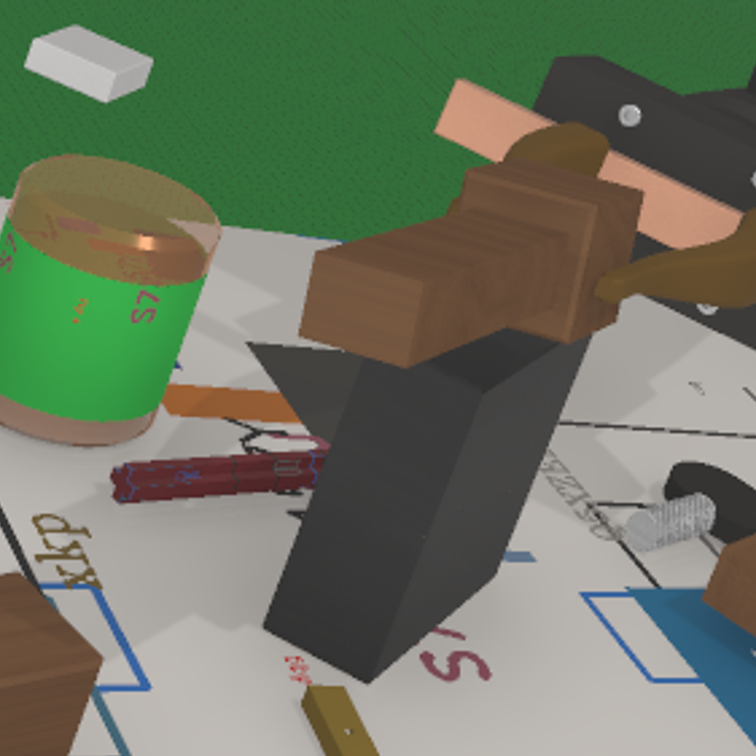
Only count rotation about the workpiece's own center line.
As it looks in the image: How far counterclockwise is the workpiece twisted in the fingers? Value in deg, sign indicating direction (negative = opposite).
11
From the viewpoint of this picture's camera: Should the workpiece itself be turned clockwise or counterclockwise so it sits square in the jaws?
clockwise
